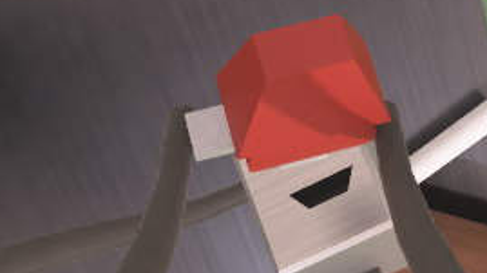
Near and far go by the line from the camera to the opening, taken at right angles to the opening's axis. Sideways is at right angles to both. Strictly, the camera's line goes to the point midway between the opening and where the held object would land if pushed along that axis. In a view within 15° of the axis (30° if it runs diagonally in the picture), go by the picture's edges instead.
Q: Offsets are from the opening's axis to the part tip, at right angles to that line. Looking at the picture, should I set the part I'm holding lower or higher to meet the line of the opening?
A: lower
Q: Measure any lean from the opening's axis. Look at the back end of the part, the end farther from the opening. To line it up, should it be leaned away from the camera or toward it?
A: Away
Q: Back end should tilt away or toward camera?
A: away
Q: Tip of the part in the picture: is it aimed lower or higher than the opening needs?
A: lower
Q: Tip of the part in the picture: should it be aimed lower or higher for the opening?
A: higher
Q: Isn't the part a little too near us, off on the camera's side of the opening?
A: Yes
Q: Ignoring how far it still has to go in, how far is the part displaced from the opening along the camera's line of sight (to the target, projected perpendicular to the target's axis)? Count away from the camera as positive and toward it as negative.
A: -2.3 mm
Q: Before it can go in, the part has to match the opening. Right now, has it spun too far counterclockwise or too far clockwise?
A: clockwise
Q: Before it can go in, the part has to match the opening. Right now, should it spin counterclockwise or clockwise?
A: counterclockwise
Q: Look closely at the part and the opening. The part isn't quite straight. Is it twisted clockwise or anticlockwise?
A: clockwise
